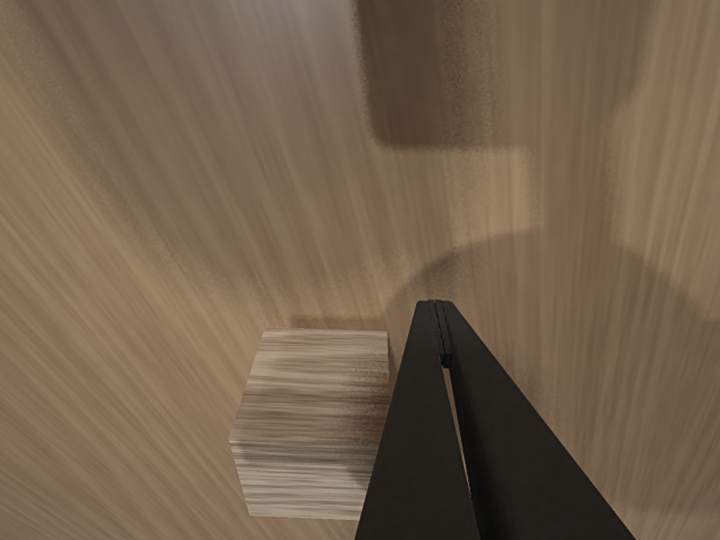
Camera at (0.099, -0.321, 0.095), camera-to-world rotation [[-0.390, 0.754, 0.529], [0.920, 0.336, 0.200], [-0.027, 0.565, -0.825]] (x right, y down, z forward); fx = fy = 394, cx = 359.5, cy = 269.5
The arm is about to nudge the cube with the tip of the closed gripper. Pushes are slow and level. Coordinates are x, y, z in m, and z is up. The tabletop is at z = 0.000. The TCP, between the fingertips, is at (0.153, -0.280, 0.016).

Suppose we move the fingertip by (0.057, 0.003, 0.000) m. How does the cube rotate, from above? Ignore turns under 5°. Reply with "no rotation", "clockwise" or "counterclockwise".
clockwise
